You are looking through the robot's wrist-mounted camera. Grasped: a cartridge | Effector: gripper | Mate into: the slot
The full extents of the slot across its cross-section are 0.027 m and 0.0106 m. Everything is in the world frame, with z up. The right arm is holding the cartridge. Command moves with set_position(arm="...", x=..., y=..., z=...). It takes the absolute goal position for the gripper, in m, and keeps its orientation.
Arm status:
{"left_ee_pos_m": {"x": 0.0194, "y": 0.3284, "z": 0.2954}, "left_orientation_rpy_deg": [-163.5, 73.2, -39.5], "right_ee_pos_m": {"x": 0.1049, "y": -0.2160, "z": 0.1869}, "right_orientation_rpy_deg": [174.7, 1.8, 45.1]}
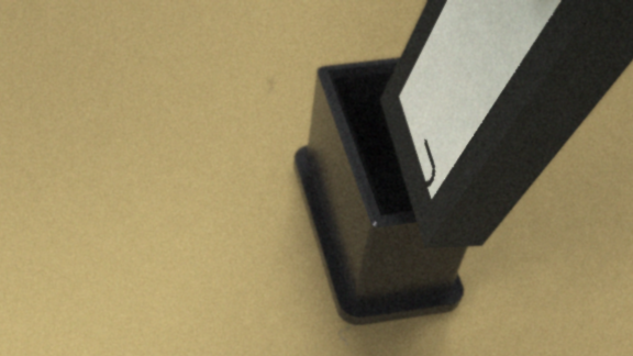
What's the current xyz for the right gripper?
{"x": 0.1049, "y": -0.2160, "z": 0.1869}
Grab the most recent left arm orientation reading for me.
[-163.5, 73.2, -39.5]
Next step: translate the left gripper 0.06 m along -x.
set_position(arm="left", x=-0.0406, y=0.3284, z=0.2954)
